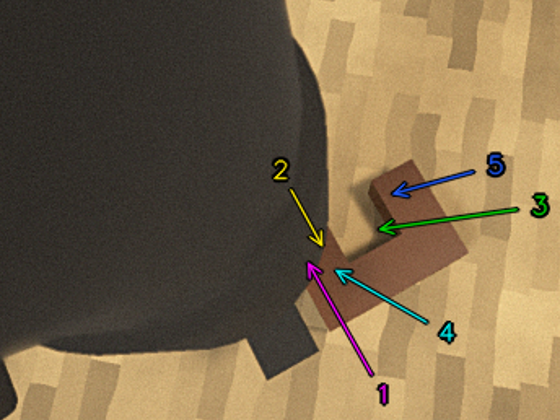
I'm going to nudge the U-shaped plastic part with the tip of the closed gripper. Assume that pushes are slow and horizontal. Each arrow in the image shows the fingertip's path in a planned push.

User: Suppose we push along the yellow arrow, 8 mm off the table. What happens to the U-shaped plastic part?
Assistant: It slides, and turns counterclockwise by about 15° (seen from above).
